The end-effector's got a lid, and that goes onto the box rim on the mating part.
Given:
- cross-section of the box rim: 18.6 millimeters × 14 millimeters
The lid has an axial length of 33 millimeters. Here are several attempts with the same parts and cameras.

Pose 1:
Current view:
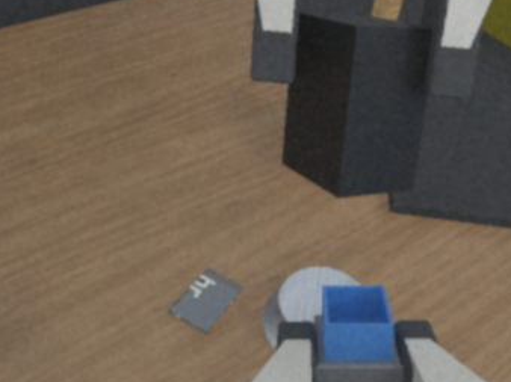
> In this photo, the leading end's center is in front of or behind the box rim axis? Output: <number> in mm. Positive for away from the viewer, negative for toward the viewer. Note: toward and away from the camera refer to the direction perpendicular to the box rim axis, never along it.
+8.1
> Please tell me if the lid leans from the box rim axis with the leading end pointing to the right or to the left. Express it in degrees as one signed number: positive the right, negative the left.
-5.6
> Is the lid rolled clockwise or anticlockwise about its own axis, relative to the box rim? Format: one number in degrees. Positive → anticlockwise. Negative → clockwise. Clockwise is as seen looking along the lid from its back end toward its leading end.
+29.6
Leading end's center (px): x=345, y=177
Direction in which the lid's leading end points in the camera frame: [-0.09, 0.94, 0.34]

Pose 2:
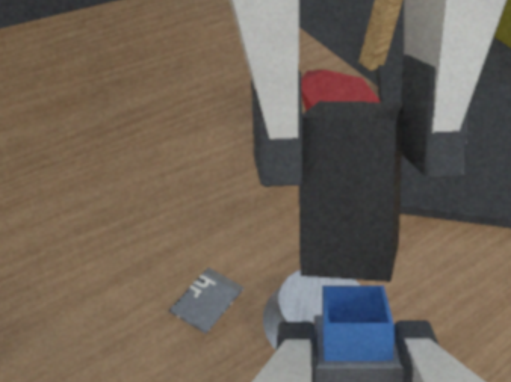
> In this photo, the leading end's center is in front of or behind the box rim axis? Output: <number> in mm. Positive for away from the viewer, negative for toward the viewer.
+4.8
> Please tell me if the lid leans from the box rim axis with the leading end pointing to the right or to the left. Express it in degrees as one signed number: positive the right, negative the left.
+0.3
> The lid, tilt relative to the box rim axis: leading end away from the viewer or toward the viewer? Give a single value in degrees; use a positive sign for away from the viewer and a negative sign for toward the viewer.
-3.0
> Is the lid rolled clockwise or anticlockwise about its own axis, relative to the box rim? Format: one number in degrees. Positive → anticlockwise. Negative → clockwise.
-11.4
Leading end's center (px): x=352, y=259
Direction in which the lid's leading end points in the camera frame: [0.01, 0.96, 0.29]

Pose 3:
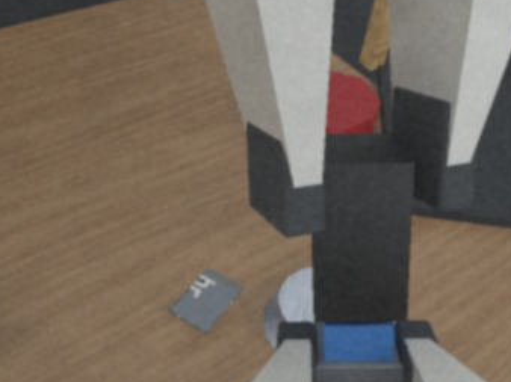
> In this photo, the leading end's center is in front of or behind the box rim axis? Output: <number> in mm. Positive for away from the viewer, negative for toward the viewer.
-0.2
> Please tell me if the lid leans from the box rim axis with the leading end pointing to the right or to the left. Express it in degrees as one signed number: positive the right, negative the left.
+0.2
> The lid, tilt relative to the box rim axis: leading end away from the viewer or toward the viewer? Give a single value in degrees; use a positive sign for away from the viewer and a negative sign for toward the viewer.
0.0
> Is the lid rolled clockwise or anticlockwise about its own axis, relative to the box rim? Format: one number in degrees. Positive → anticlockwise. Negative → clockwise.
0.0
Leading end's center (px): x=356, y=295
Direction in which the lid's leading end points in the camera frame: [0.01, 0.94, 0.34]

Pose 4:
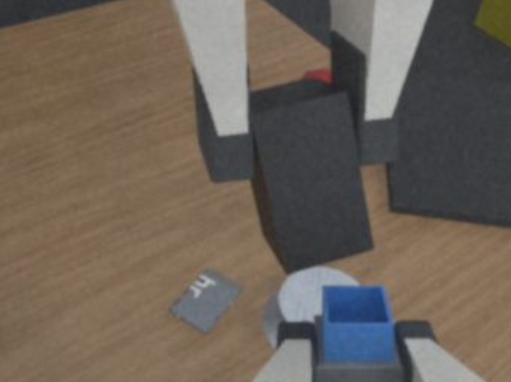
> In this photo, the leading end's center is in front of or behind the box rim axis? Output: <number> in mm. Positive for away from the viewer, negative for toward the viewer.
+3.3
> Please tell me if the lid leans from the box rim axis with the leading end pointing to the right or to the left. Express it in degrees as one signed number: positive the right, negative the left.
+10.5
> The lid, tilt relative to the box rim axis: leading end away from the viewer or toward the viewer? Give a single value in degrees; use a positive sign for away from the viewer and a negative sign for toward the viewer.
+1.2
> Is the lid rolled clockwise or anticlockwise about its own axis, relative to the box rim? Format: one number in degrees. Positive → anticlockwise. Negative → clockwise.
+14.6
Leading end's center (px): x=315, y=243
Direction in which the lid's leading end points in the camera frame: [0.19, 0.92, 0.34]

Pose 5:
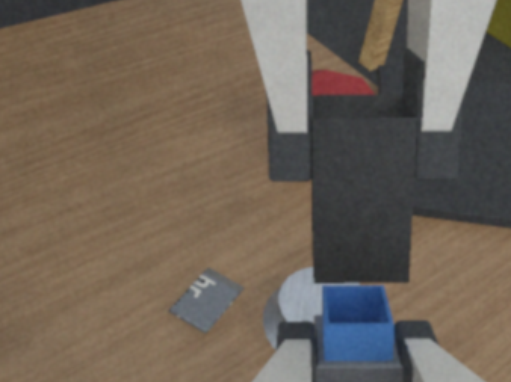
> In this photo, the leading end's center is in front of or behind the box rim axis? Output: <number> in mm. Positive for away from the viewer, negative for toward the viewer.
0.0
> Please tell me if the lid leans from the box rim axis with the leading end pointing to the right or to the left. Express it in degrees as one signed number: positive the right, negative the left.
0.0
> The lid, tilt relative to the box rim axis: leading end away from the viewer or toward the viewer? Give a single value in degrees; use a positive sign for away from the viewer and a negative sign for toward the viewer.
0.0
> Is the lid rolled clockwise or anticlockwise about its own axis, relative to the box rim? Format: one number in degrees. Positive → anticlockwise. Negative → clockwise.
0.0
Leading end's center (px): x=356, y=259
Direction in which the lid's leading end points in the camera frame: [0.01, 0.94, 0.34]

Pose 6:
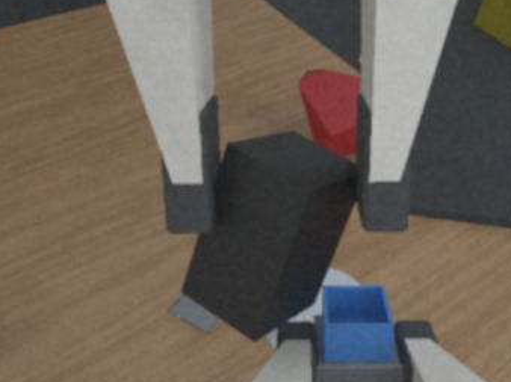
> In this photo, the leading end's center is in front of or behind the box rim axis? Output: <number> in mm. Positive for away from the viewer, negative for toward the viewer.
-5.7
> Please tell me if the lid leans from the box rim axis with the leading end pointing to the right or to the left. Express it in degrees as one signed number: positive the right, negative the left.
-19.3
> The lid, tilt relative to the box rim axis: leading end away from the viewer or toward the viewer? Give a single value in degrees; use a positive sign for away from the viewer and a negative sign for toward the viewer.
+4.1
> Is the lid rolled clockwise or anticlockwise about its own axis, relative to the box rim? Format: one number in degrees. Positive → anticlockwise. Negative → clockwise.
-30.8
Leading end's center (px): x=250, y=299
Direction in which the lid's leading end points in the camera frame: [-0.32, 0.87, 0.38]

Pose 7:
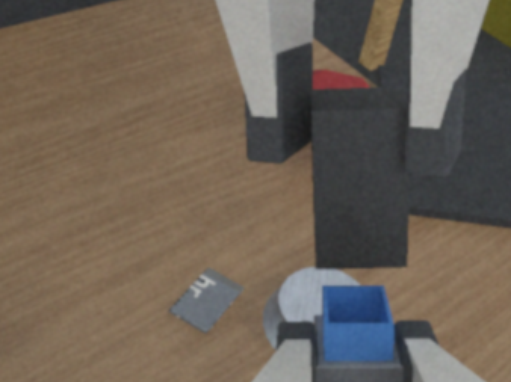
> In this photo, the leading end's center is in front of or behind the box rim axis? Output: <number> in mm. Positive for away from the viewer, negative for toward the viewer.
+6.3
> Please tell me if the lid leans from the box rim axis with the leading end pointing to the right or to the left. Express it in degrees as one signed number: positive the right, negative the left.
+1.1
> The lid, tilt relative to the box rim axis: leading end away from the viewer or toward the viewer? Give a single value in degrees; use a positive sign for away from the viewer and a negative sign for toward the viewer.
+0.2
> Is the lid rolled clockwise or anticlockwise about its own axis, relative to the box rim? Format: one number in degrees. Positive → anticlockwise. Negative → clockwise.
0.0
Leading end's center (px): x=357, y=246
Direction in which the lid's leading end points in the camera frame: [0.03, 0.94, 0.34]

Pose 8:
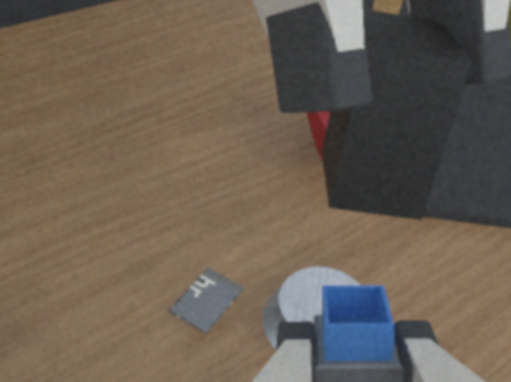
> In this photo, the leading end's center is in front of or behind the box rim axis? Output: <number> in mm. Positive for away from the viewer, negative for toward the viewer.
+4.1
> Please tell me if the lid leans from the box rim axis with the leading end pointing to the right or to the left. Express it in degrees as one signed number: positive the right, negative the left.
-11.6
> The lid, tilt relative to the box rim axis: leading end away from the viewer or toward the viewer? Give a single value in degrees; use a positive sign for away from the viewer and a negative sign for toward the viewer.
+10.6
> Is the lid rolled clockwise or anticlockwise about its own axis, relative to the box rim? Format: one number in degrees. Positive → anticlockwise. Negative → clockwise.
+3.1
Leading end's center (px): x=368, y=185
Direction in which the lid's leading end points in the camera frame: [-0.17, 0.84, 0.51]
